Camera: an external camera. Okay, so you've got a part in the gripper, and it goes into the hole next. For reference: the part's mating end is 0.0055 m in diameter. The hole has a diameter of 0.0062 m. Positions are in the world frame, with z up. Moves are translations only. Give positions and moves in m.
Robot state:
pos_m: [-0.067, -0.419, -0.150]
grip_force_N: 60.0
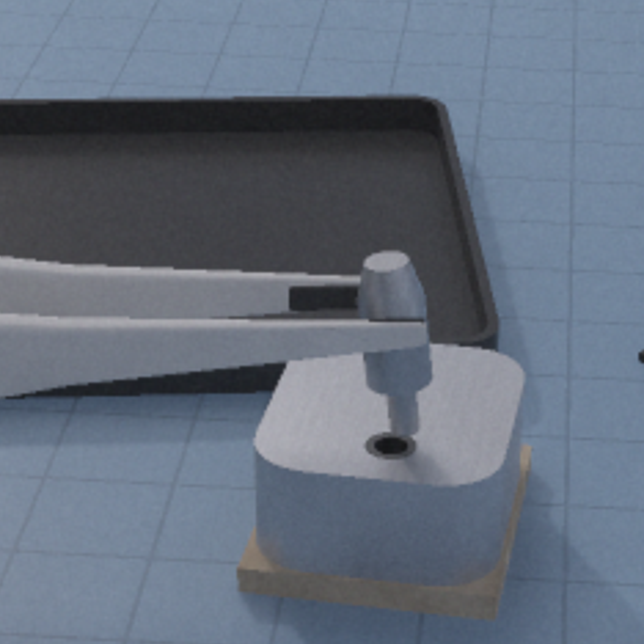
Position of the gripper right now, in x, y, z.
[-0.067, -0.419, -0.150]
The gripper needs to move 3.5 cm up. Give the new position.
[-0.067, -0.419, -0.115]
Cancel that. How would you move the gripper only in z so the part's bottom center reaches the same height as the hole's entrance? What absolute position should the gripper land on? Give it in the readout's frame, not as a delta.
[-0.067, -0.419, -0.152]
